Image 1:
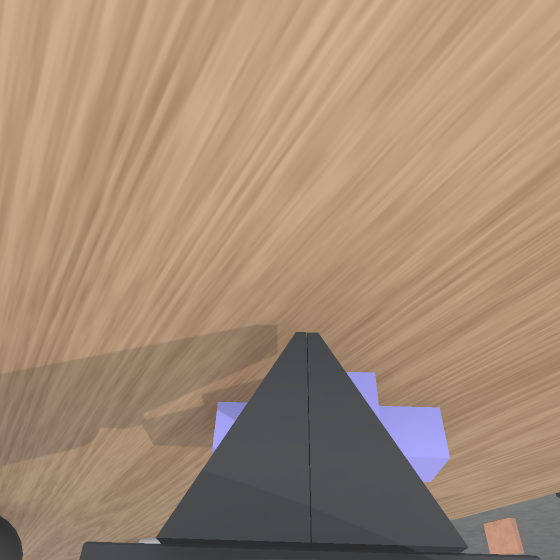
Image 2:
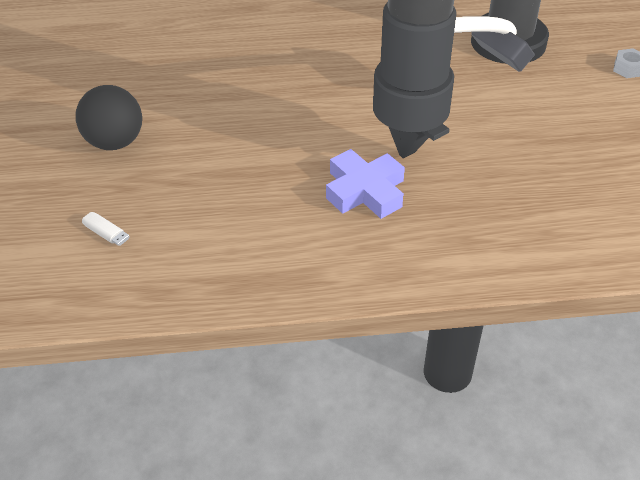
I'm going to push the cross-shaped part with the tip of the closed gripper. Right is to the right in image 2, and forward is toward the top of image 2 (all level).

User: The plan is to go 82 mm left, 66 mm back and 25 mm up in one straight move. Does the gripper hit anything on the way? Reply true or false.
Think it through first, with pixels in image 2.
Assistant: Path of the gripper's tip: [407, 154] to [327, 181]
Height above the table: 6 mm to 31 mm
After 16 mm, a finger hits the cross-shaped part at [389, 155].
Answer: true
